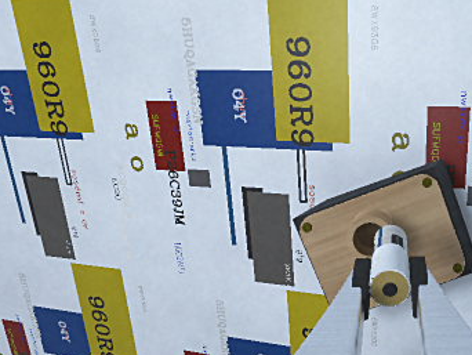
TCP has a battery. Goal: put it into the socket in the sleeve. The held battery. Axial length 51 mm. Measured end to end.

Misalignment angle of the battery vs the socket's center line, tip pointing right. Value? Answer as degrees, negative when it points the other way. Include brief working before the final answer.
Tip at (390, 239)
50 mm back along its center line: (390, 288)
If it were straight, that would be at (389, 272)
The difference has a component of 0.1 px right
At about 2.99 px/mm, that's 0.1 / 2.99 = 0.0 mm
Its rear end leans asin(0.0 / 50) = 0° that way
Answer: 0

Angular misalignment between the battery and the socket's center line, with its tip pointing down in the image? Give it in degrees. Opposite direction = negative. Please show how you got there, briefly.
Tip at (390, 239)
50 mm back along its center line: (390, 288)
If it were straight, that would be at (389, 272)
The difference has a component of 16.3 px down in the image
At about 2.86 px/mm, that's 16.3 / 2.86 = 5.7 mm
Its rear end leans asin(5.7 / 50) = 7° that way, so its tip points up in the image
Answer: -7

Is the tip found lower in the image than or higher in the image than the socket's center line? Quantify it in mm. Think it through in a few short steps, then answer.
Tip at (390, 239), socket at (370, 239)
Gap along the axis ≈ 22.0 mm
Pushed straight in, it lands at (390, 230)
Its miss has a component of 9.4 px up in the image
Scale that way ≈ 1.99 px/mm
Offset = 9.4 / 1.99 = 4.7 mm
Answer: 4.7 mm higher
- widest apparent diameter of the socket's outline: 34 px
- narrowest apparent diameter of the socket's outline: 33 px
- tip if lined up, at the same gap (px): (367, 250)
